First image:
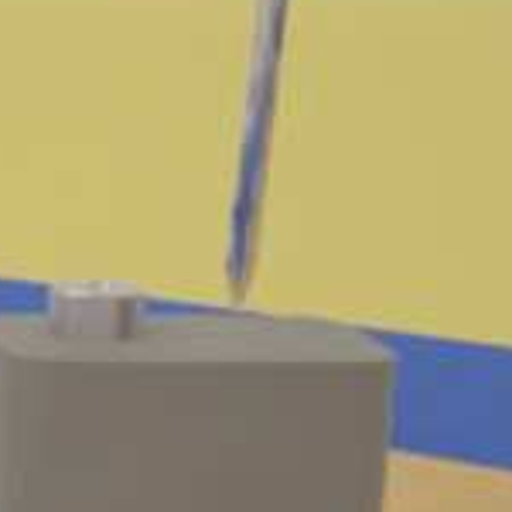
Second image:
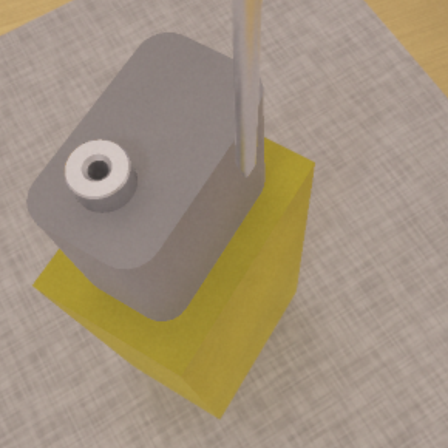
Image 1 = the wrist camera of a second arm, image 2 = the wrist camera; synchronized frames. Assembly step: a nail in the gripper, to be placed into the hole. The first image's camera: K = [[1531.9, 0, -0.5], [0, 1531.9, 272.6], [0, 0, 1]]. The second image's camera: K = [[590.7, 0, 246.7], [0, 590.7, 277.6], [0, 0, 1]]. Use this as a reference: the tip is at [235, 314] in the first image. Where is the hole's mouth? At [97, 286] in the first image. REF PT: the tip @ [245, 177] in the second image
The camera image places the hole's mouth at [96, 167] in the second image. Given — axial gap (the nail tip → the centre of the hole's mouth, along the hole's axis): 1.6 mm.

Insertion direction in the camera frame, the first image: [-0.03, 0.99, 0.17]
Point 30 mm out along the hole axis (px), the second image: [39, 66]
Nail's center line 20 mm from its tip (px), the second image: [246, 112]
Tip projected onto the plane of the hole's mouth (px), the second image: [246, 181]
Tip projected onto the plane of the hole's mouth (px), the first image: [234, 326]

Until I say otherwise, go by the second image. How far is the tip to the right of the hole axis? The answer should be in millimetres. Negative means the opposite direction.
26

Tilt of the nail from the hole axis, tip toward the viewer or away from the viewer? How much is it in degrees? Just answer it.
1 degree toward

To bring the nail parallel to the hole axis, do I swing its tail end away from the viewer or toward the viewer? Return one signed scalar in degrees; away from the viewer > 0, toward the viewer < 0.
-1

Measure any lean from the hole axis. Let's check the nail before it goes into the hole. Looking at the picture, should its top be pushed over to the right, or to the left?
Left

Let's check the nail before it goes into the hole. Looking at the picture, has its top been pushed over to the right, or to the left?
Right

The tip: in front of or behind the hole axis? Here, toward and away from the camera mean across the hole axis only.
In front

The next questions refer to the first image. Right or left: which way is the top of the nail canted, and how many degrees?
Right, 3 degrees

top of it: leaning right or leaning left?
right
